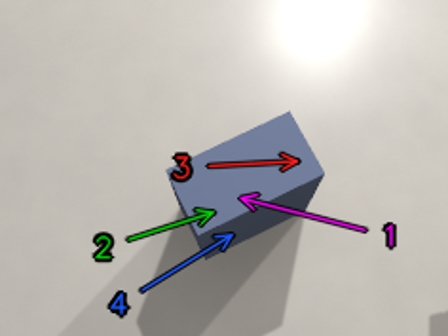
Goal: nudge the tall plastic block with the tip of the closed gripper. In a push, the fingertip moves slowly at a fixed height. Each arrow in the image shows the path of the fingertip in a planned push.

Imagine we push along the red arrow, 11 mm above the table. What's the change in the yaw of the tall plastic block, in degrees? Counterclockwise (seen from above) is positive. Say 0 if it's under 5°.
-19
